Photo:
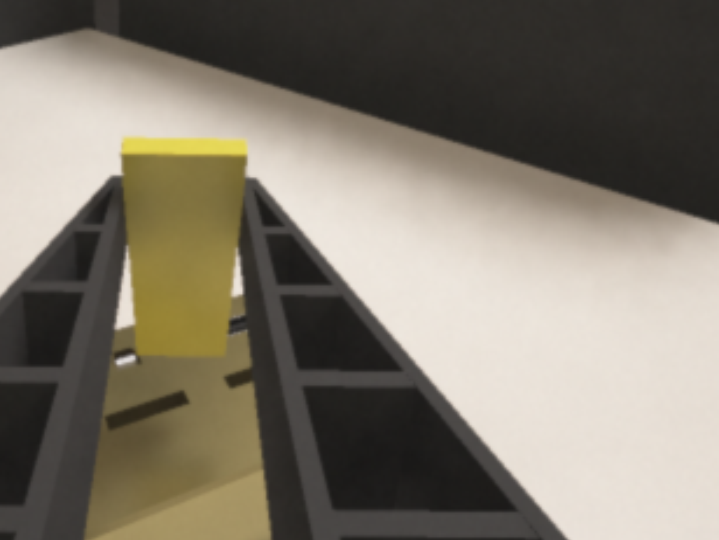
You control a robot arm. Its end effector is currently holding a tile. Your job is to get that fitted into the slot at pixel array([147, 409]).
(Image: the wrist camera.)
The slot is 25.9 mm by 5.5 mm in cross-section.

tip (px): [181, 348]
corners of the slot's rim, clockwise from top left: [104, 416], [183, 389], [190, 403], [109, 431]
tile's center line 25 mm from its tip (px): [181, 301]
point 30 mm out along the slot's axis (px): [147, 332]
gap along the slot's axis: 24.3 mm
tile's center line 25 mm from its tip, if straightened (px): [182, 277]
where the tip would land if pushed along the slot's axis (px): [179, 410]
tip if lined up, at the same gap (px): [147, 347]

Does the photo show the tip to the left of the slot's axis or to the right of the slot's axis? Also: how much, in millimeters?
9.6 mm right

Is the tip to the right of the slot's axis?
yes

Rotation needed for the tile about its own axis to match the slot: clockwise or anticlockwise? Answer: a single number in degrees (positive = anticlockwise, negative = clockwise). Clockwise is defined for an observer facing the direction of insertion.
23

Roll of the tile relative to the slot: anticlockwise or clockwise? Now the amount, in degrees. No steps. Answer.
23° clockwise

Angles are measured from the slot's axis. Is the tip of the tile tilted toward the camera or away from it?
away

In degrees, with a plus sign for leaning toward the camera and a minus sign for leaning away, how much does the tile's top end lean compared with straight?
+19°
